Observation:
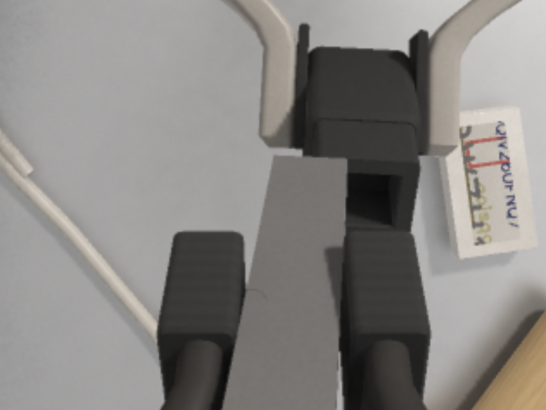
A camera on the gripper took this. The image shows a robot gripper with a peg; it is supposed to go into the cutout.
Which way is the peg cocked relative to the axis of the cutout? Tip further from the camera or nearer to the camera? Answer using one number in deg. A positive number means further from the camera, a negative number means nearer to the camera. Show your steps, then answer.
Tip at (309, 187)
30 mm back along its center line: (290, 349)
If it were straight, that would be at (308, 369)
The difference has a component of 18.9 px nearer to the camera
At about 6.31 px/mm, that's 18.9 / 6.31 = 3.0 mm
Its back end leans asin(3.0 / 30) = 6° that way, so its tip points further from the camera
So: 6
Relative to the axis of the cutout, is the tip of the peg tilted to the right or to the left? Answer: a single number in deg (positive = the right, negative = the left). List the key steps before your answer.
Tip at (309, 187)
30 mm back along its center line: (290, 349)
If it were straight, that would be at (308, 369)
The difference has a component of 16.2 px to the left
At about 9.31 px/mm, that's 16.2 / 9.31 = 1.7 mm
Its back end leans asin(1.7 / 30) = 3° that way, so its tip points to the right
So: 3
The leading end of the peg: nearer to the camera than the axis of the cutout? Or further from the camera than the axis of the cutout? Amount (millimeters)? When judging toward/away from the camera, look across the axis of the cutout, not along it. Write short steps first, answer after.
Tip at (309, 187), cutout at (363, 200)
Gap along the axis ≈ 12.3 mm
Pushed straight in, it lands at (310, 135)
Its miss has a component of 67.0 px nearer to the camera
Scale that way ≈ 5.02 px/mm
Offset = 67.0 / 5.02 = 13.3 mm
So: 13.3 mm nearer
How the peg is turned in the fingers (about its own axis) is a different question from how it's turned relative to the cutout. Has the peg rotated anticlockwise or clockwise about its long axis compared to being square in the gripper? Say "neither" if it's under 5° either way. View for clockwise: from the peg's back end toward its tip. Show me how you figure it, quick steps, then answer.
Across its tip, its midline runs from (273, 185) to (346, 189)
Square in the fingers, that would run from (273, 186) to (346, 189)
So it's rolled about 0°
So: neither
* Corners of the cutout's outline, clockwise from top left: (333, 173), (400, 176), (393, 227), (329, 223)
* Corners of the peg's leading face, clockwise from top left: (273, 155), (347, 158), (345, 219), (274, 215)
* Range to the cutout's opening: 13.3 cm
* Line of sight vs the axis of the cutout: 41°
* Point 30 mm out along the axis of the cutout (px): (376, 356)
